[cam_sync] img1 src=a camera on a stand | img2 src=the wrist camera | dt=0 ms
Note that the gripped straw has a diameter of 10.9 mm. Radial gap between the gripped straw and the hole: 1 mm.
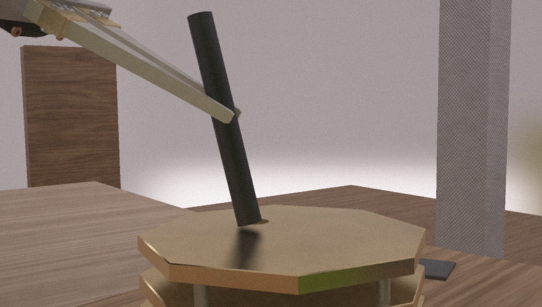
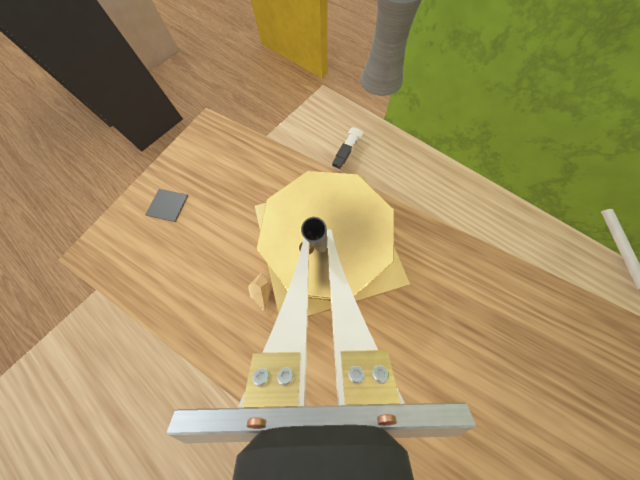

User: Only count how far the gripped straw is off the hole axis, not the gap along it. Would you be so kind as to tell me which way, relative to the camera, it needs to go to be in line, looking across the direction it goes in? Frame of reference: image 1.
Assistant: Away from the camera
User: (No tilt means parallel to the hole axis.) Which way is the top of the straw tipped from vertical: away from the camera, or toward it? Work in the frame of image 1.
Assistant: away
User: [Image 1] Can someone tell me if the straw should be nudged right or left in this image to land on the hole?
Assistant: It should be nudged right.
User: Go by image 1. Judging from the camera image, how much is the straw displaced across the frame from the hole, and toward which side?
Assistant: 2.2 mm toward the left
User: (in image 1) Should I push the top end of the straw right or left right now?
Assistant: Right
